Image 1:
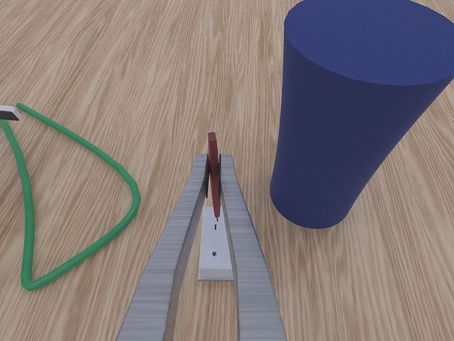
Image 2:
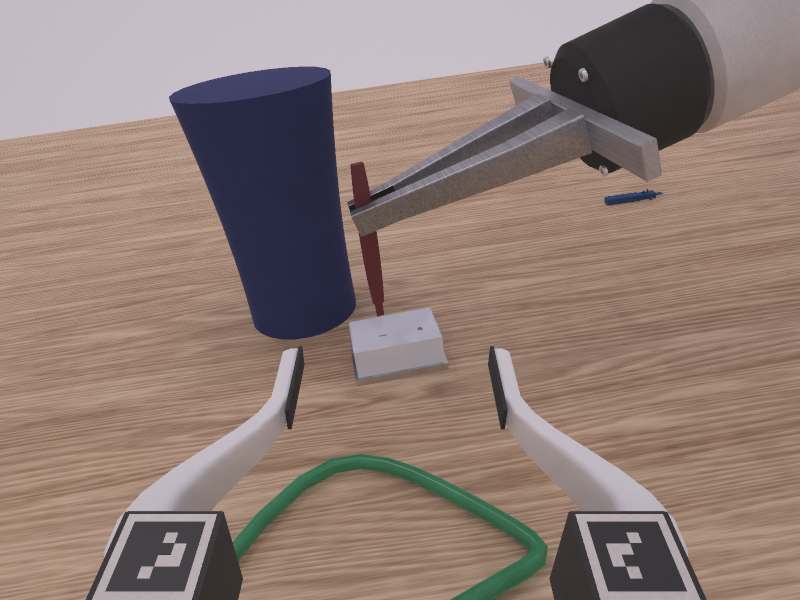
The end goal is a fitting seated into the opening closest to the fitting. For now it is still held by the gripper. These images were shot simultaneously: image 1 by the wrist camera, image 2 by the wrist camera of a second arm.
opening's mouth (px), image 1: (215, 226)
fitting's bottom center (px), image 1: (217, 219)
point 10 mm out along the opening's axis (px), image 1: (215, 219)
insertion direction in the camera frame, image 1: [0.00, 0.60, 0.80]
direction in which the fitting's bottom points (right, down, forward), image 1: [0.00, 0.60, 0.80]
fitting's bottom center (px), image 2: (380, 315)
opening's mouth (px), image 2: (383, 335)
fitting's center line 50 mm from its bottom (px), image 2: (365, 218)
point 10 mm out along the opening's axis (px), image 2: (380, 318)
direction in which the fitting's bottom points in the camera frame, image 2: [0.11, 0.84, 0.53]
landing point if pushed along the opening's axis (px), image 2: (383, 333)
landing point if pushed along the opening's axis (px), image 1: (217, 227)

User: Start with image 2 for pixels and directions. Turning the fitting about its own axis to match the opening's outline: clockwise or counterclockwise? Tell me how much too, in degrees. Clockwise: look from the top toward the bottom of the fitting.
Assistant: Can't tell exactly from this view: probably between 26° clockwise and 17° counterclockwise. I'd look again from closer, or from another side.

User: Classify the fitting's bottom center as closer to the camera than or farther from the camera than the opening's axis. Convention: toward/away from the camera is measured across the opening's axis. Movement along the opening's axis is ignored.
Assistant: farther

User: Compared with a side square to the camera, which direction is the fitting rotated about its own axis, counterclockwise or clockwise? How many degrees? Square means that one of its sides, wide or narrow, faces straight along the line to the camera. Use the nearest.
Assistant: Unclear from this view: probably between 17° clockwise and 39° counterclockwise. A closer look or another angle would help.

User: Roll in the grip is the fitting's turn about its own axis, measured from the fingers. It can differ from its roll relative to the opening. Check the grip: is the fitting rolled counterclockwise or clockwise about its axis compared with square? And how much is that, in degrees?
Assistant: Can't tell exactly from this view: somewhere between 11° clockwise and 31° counterclockwise. I'd look again from closer, or from another side.

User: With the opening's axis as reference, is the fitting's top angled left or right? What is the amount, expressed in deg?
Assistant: 0°
